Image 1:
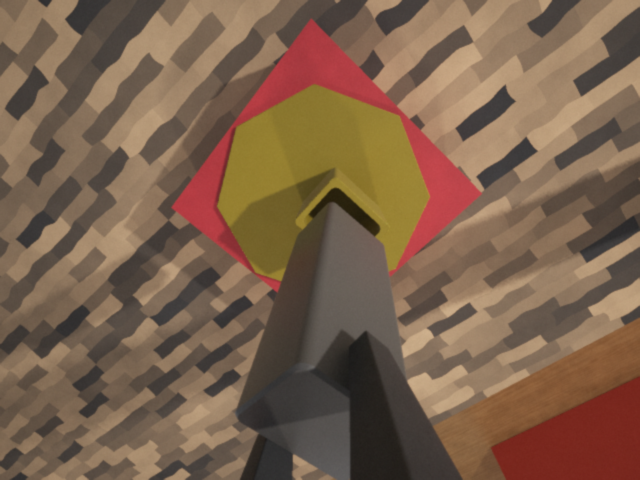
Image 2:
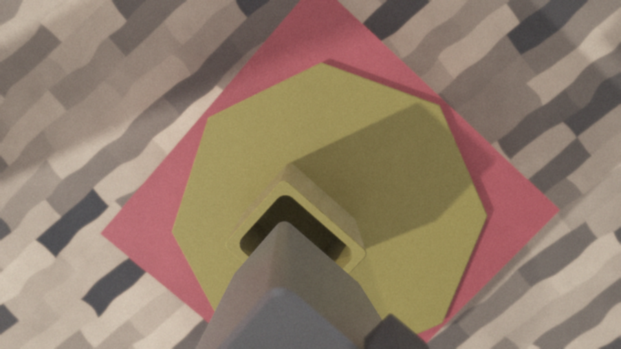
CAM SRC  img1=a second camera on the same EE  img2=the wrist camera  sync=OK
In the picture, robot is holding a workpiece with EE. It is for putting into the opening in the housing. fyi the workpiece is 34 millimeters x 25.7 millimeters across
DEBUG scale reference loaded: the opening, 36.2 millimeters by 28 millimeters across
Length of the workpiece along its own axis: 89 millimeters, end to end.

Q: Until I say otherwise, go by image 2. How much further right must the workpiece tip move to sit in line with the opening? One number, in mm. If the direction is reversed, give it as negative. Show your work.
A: Tip at [297, 283], opening at [295, 249]
Gap along the axis ≈ 31.6 mm
Pushed straight in, it lands at [299, 252]
Its miss has a component of 3.9 px right
Scale that way ≈ 2.67 px/mm
Offset = 3.9 / 2.67 = 1.5 mm
=> -1.5
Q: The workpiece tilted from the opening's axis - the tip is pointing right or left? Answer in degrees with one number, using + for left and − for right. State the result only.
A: +2
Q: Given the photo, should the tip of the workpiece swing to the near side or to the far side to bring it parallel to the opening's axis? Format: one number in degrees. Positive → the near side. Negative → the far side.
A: +9
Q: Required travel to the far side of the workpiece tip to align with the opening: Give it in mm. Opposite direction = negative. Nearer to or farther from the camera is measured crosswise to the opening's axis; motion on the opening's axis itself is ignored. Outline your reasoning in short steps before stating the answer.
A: Image 2: tip at [297, 283], opening at [295, 249]
Image 1: tip at [340, 242], opening at [342, 225]
Let g be the gap along the axis, d the offset away from image 2's camera, and s the offset to the right in image 2
s ≈ 1.5 mm
In image 2 it looks 10.5 mm out along the axis: 0.3 g + 0.95 d - 0.01 s = 10.5
In image 1 it looks 7.7 mm out along the axis: 0.28 g - 0.95 d - 0.17 s = 7.7
Solving: g = 31.8 mm, d = 1.0 mm
=> -1.0
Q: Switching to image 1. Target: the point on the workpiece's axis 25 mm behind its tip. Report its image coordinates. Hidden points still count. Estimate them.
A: [337, 271]
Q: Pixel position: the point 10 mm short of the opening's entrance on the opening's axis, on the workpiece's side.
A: [342, 230]
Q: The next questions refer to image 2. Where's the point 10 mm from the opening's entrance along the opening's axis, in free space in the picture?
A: [295, 258]
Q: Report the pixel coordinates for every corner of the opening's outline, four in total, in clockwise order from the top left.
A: [284, 190], [356, 253], [307, 306], [234, 245]
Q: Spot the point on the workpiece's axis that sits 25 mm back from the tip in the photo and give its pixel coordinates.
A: [299, 305]
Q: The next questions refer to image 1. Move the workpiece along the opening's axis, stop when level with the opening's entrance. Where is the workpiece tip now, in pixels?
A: [339, 223]
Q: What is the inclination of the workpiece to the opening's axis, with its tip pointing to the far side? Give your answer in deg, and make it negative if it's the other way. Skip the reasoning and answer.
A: -8
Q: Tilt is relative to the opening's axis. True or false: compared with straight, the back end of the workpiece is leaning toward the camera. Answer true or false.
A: false
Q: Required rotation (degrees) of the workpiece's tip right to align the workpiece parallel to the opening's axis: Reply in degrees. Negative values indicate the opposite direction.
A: -3
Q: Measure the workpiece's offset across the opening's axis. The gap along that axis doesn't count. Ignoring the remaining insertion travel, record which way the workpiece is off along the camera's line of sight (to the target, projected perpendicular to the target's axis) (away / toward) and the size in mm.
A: Toward, 1.3 mm
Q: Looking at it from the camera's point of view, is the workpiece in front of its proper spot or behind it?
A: front
